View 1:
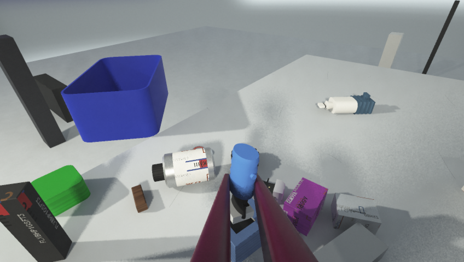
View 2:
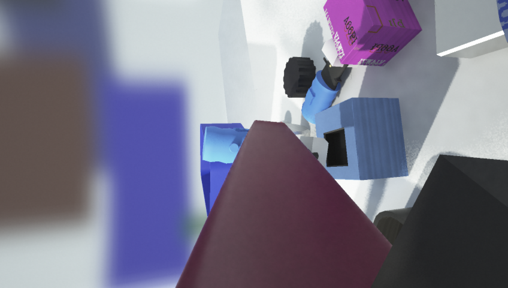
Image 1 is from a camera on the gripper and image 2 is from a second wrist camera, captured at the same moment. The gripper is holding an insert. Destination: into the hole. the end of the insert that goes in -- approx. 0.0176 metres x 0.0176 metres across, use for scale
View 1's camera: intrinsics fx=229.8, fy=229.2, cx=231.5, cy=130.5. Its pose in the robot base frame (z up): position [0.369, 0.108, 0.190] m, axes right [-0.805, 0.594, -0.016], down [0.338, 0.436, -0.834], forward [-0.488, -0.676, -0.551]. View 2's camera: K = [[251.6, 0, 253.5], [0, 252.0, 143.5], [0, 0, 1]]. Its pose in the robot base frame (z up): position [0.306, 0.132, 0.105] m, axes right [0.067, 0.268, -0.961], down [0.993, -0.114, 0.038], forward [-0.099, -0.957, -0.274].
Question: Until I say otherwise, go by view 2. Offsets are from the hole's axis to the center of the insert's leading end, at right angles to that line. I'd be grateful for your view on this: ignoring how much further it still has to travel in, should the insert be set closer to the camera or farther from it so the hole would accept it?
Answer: farther

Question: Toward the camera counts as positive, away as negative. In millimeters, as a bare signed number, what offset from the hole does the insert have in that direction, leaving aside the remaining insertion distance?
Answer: 2.9

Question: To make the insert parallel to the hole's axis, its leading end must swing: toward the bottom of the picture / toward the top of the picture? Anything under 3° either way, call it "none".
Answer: Up

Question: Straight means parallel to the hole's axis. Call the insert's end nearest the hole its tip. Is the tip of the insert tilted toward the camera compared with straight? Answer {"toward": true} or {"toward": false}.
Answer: {"toward": true}

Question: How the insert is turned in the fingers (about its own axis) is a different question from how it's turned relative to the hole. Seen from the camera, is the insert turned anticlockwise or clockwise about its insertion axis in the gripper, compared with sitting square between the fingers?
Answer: Anticlockwise

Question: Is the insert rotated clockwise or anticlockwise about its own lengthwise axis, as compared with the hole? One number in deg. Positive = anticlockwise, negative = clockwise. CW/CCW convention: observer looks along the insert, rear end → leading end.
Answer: -10

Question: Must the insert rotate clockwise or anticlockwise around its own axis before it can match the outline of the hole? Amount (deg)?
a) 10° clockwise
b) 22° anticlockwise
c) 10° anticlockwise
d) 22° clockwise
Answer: c

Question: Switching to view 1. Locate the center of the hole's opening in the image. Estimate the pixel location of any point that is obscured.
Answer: [238, 218]

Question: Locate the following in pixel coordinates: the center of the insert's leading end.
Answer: [237, 214]

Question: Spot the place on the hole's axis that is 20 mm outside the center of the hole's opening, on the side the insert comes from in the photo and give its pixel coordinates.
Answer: [238, 202]

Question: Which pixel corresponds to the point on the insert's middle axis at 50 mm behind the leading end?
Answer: [244, 160]

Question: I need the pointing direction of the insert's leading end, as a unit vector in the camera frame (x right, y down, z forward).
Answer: [-0.09, 0.89, 0.46]

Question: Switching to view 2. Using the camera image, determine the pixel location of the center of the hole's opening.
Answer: [334, 148]

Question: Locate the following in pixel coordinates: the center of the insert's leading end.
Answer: [319, 155]

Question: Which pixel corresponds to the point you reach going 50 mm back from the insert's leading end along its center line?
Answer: [221, 144]

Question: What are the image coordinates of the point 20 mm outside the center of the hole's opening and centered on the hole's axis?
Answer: [300, 150]

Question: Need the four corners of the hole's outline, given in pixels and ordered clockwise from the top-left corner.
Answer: [324, 134], [343, 128], [347, 164], [327, 165]

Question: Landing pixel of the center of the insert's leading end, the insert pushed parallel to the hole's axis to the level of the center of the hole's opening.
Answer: [338, 154]

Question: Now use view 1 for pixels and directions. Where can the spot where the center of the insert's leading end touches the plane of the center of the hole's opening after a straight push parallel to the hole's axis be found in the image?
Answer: [237, 223]
